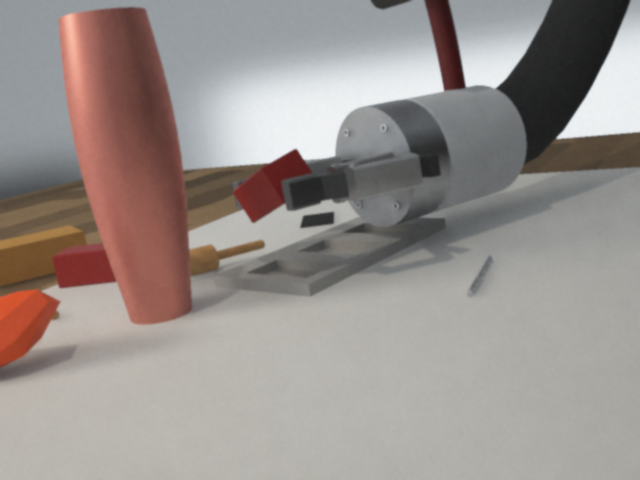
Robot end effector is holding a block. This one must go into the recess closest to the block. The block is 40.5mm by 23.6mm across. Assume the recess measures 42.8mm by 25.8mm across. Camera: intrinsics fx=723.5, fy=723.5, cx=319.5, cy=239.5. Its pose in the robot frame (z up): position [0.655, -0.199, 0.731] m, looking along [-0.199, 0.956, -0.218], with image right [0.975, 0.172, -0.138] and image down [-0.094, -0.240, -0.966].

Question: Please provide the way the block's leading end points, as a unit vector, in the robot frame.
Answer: [0.43, -0.06, -0.90]
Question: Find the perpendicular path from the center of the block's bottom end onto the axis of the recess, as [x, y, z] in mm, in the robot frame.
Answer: [-1.2, -2.1, 0.0]
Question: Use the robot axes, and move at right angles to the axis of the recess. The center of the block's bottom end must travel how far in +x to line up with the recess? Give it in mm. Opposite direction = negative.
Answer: -1
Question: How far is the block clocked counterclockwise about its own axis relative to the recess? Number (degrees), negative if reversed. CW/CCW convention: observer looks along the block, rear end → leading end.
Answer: -16
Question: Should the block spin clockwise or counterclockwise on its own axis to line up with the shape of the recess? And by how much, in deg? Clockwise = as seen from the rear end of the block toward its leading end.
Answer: counterclockwise, 16°
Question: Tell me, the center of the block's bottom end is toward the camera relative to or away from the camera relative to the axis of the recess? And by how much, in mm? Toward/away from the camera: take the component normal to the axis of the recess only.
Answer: away, 2 mm
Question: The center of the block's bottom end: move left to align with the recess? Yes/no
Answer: yes
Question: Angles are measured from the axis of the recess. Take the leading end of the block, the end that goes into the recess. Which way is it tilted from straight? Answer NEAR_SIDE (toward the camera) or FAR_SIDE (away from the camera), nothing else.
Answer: NEAR_SIDE
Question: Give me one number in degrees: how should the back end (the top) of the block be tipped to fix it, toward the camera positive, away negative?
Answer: +10°
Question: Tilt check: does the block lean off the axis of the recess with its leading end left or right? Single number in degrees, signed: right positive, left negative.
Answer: 24
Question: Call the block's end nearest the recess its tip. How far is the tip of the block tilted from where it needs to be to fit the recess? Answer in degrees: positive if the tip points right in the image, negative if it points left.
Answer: +24°
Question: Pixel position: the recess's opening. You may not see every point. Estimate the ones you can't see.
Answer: (291, 268)
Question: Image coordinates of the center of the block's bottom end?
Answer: (284, 203)
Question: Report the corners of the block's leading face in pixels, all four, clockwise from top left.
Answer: (254, 222), (284, 203), (316, 183), (284, 204)
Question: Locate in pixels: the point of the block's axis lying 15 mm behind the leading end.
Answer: (269, 179)
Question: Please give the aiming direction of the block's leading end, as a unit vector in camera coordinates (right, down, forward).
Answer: [0.53, 0.84, 0.06]
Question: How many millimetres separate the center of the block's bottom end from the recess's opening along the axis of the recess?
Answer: 34 mm
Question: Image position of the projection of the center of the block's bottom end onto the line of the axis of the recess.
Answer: (281, 204)
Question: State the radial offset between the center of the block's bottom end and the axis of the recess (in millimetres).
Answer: 2 mm
